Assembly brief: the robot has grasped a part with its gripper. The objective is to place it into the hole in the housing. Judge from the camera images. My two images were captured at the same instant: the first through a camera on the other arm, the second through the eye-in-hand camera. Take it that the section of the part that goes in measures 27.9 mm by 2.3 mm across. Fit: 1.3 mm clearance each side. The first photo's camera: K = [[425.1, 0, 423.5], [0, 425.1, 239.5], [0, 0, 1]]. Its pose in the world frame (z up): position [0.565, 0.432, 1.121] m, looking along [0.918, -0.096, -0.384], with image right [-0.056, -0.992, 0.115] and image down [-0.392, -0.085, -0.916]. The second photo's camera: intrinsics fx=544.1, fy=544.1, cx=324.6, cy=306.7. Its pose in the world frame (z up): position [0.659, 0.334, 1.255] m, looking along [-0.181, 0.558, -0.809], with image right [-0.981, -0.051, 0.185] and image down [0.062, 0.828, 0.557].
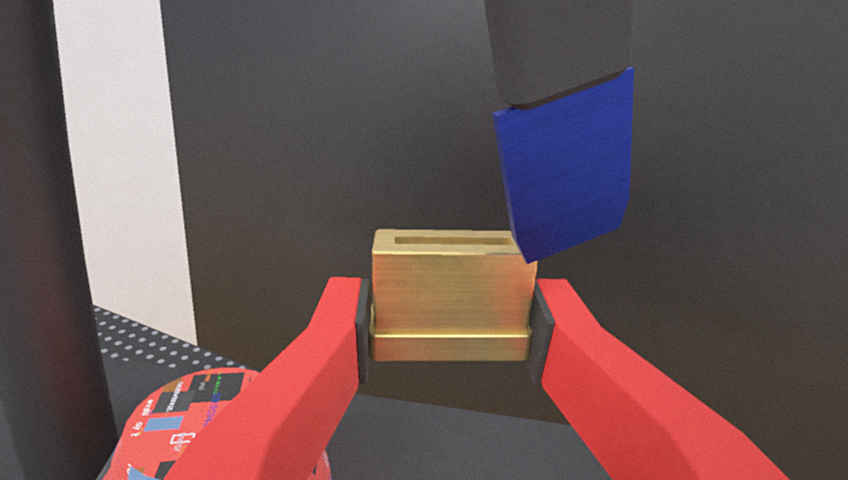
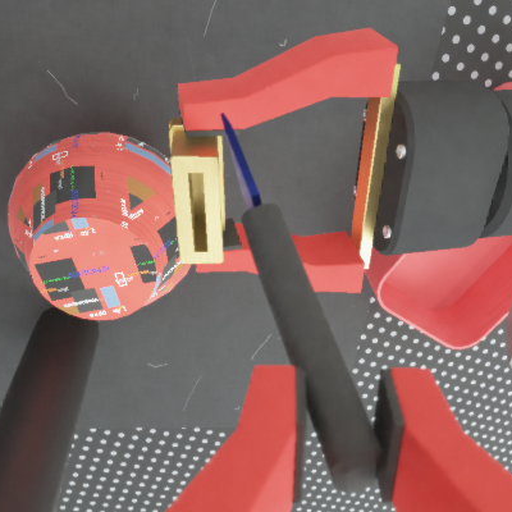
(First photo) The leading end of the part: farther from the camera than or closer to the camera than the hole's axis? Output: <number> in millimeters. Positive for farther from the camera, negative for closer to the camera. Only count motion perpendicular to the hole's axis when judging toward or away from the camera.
-3.9

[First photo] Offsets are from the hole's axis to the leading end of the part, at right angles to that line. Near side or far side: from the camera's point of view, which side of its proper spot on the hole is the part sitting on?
Near side

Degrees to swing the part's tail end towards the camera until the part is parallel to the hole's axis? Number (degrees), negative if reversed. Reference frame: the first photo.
-16

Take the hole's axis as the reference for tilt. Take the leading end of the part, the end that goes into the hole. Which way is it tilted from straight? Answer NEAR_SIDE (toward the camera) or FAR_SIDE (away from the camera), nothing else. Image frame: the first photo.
FAR_SIDE

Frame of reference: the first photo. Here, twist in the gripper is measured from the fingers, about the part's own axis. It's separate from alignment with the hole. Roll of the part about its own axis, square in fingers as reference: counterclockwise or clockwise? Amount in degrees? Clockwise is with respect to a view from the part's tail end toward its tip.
counterclockwise, 8°

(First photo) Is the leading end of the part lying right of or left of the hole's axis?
right

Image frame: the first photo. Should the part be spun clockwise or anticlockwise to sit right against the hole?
clockwise

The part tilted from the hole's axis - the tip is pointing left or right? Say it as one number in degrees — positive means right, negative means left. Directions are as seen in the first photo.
+12
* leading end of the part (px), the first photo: (572, 244)
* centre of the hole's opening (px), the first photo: (453, 240)
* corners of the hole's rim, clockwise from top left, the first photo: (394, 236), (509, 237), (514, 245), (394, 243)
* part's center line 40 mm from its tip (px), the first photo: (562, 70)
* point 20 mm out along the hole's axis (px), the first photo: (458, 163)
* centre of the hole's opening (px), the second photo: (198, 214)
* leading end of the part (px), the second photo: (230, 144)
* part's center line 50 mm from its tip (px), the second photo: (278, 267)
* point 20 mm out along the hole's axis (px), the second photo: (198, 246)
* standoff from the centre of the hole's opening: 4.0 mm
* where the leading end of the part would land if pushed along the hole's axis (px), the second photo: (230, 139)
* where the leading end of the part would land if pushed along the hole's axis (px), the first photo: (569, 260)

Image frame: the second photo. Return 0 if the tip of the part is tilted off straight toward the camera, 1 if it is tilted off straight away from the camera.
0

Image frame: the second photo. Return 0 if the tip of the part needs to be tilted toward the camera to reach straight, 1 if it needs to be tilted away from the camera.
1

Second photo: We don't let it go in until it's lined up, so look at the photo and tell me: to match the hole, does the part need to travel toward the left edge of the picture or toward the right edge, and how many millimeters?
Toward the left edge, 10.9 mm

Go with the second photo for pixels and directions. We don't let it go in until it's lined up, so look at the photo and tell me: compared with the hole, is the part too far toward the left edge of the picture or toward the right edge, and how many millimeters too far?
Toward the right edge, 10.9 mm
